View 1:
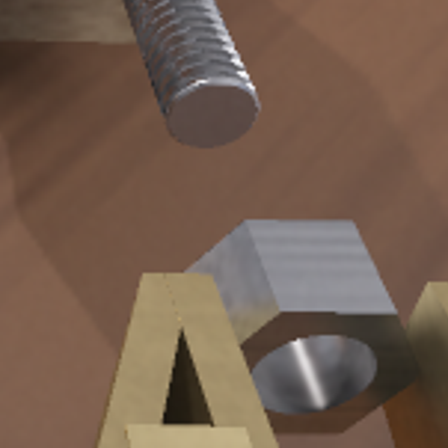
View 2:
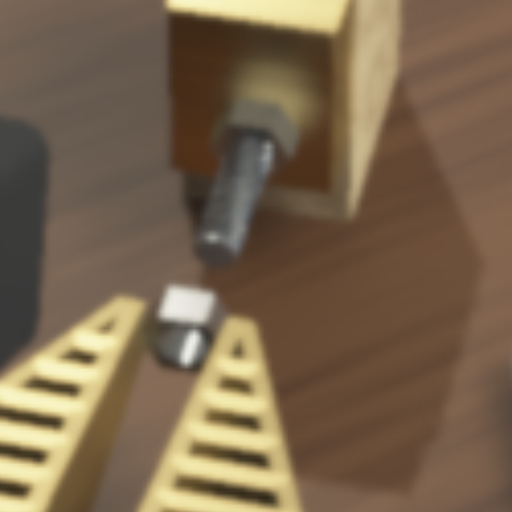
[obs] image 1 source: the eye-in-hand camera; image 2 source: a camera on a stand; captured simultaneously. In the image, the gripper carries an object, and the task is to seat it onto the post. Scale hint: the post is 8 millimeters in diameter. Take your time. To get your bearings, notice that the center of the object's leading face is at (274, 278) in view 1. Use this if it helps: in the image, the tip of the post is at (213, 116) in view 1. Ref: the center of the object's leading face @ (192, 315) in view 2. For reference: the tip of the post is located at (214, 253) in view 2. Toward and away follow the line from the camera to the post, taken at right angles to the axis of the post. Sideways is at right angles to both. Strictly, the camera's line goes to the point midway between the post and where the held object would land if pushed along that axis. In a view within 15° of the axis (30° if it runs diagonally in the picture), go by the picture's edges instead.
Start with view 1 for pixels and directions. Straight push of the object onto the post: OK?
Yes. It's lined up and straight, so push it straight on.
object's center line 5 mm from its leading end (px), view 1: (301, 348)
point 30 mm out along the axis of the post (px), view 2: (169, 385)
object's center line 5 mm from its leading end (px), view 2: (185, 337)
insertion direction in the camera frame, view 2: [0.09, -0.61, 0.78]
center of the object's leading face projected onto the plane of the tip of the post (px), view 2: (214, 254)
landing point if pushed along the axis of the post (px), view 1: (212, 117)
